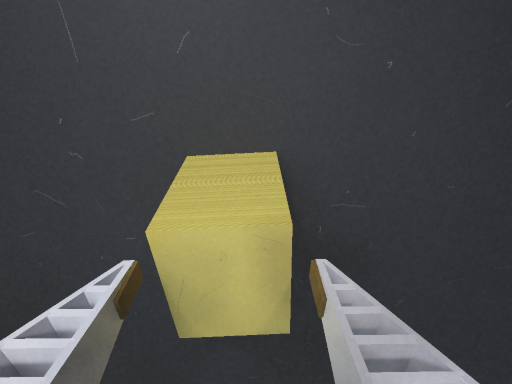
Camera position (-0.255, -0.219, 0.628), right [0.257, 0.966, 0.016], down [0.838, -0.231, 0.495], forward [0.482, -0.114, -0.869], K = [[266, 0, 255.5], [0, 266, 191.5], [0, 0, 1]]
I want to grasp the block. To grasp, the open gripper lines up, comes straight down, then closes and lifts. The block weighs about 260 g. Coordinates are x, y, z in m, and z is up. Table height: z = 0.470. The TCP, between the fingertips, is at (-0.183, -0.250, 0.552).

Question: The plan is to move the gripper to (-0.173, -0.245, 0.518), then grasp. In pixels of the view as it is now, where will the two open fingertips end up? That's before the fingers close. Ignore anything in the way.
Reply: (182, 230) and (309, 230)

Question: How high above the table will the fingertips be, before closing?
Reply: 0.048 m

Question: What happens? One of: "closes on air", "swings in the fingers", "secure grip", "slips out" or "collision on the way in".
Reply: collision on the way in

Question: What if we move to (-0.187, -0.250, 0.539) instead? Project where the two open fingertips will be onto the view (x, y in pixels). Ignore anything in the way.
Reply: (146, 240) and (301, 239)

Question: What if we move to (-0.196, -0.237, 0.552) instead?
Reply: (156, 235) and (338, 234)

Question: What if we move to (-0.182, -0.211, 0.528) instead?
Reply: (238, 212) and (382, 212)

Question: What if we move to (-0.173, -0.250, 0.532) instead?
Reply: (166, 250) and (304, 250)

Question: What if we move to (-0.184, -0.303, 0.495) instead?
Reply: (93, 213) and (203, 213)

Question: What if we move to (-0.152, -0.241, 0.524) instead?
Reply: (201, 267) and (325, 266)
